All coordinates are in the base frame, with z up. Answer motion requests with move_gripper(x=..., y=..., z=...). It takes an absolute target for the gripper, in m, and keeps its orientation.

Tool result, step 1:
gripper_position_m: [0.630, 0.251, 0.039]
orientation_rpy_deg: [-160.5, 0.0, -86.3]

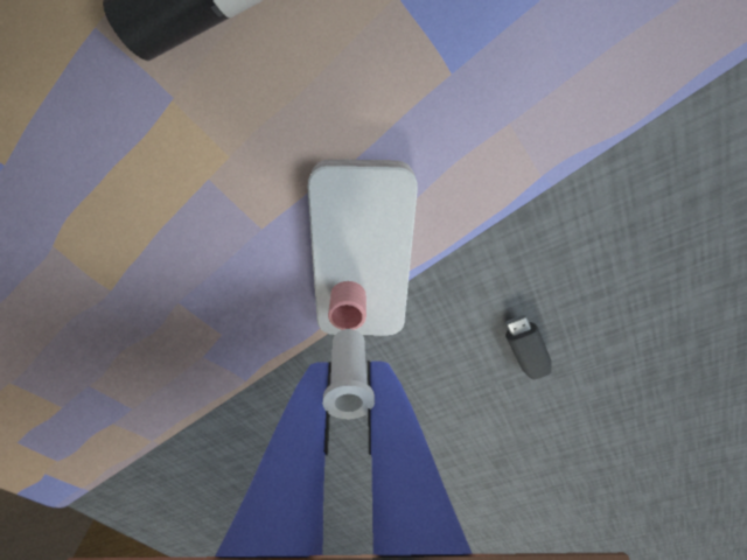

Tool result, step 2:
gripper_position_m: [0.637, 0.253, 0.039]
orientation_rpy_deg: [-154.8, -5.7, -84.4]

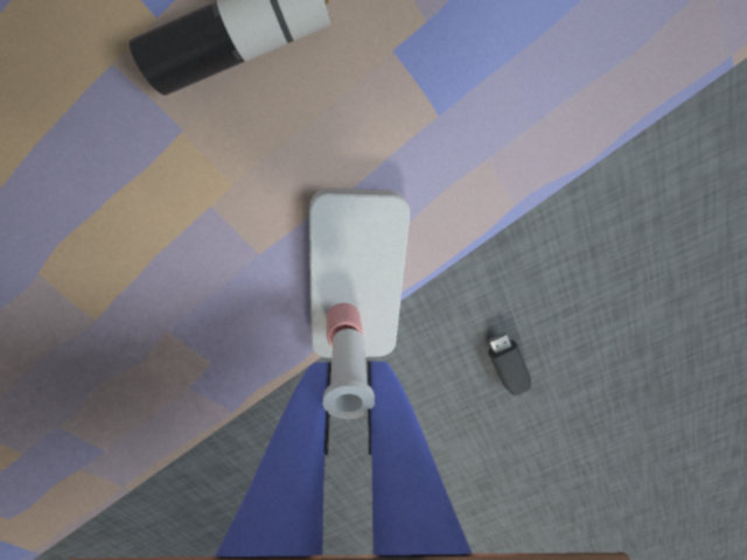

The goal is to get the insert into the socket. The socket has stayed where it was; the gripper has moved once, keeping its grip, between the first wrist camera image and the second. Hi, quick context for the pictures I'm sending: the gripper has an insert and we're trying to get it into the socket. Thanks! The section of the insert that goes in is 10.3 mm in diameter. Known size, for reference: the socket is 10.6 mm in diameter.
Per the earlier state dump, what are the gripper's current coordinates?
[0.637, 0.253, 0.039]
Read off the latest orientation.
[-154.8, -5.7, -84.4]
